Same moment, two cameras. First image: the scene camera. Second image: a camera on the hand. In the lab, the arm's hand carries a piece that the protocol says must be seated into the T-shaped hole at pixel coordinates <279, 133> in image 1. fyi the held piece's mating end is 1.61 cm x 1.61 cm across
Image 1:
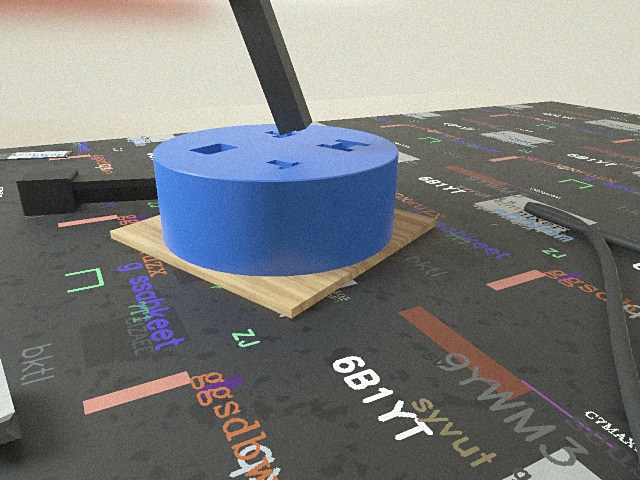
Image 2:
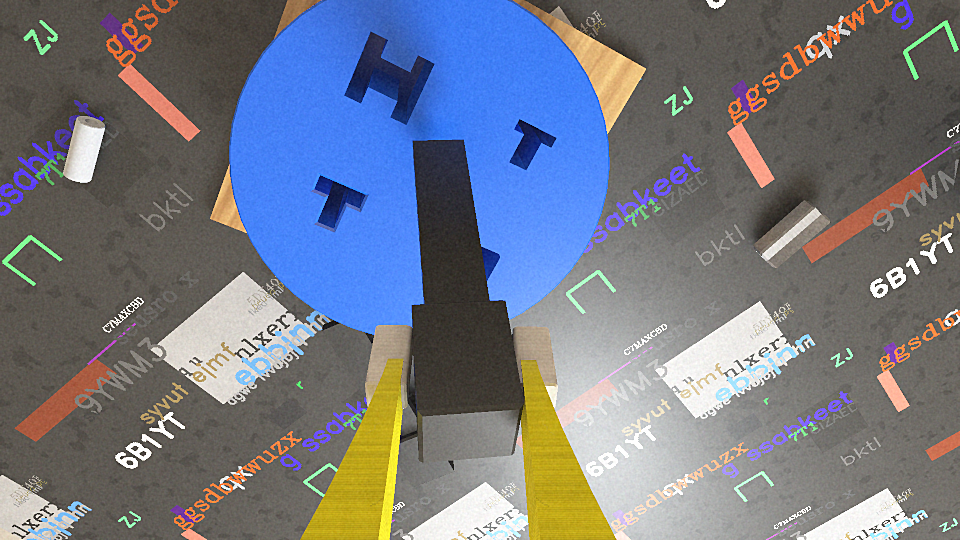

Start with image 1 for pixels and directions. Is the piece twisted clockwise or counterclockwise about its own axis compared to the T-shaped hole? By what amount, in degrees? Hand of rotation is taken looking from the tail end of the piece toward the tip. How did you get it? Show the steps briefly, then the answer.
Across its tip, its midline runs from (281, 134) to (309, 125)
Matched to the T-shaped hole, that would run from (284, 132) to (306, 127)
So it's rolled about 26° counterclockwise
Final answer: Counterclockwise, 26°
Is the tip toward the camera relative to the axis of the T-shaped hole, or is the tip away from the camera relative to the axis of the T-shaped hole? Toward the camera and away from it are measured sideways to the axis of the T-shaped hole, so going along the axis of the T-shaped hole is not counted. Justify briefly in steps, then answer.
Image 1: tip at (295, 130), T-shaped hole at (279, 133)
Image 2: tip at (438, 160), T-shaped hole at (333, 206)
Let g be the gap along the axis, d the offset away from image 1's camera, and s the offset to the right in image 1
s ≈ 8.8 mm
In image 1 it looks 1.8 mm out along the axis: 0.98 g + 0.2 d = 1.8
In image 2 it looks 27.1 mm across the axis (right is positive): -0.82 d - 0.58 s = 27.1
Solving: g = 9.9 mm, d = -39.3 mm
Final answer: Toward
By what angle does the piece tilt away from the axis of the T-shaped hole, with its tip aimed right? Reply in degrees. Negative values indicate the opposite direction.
20
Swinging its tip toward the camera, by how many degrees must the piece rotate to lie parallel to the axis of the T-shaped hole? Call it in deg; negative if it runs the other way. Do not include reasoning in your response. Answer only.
-3
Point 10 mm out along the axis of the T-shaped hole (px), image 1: (279, 116)
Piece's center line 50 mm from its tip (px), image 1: (259, 31)
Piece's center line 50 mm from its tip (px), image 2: (451, 274)
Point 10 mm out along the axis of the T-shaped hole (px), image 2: (330, 217)
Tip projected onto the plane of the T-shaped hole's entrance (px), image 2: (437, 151)
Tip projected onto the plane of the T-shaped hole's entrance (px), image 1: (295, 148)
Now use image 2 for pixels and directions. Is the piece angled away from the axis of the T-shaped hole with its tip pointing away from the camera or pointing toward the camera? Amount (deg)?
Toward, 19°
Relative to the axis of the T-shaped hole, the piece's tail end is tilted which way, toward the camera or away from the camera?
Away
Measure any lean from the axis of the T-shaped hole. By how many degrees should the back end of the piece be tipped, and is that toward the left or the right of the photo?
5°, toward the left.
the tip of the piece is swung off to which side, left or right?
left
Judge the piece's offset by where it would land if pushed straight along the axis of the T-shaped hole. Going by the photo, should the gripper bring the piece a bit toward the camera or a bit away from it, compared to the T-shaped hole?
A bit away from the camera, 24.6 mm.
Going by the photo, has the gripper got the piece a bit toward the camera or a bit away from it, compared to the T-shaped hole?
A bit toward the camera, 24.6 mm.
